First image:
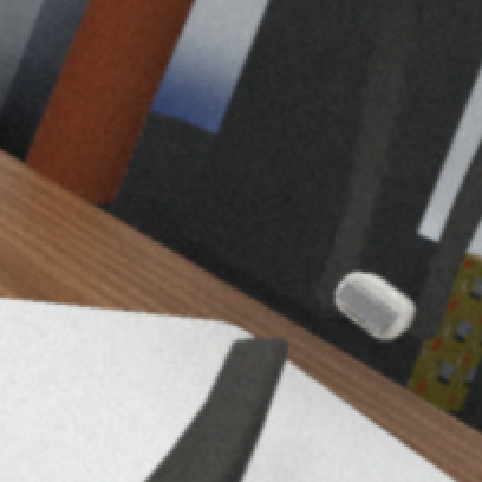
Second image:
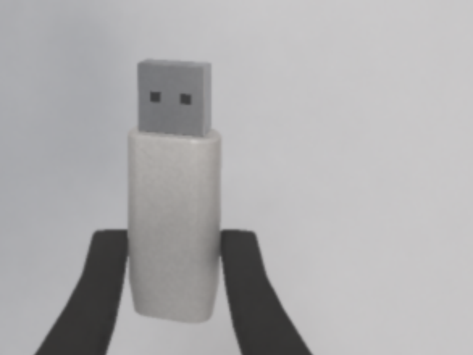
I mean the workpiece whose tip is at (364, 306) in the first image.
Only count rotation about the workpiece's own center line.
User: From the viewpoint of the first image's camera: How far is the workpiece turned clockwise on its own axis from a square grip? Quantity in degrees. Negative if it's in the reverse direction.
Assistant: +18
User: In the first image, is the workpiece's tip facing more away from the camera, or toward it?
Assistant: Toward
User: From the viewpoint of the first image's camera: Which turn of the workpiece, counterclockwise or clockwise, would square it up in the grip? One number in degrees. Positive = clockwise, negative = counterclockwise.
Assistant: -18
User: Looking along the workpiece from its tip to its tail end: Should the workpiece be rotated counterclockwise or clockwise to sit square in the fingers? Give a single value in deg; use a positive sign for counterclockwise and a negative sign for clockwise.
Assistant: +18
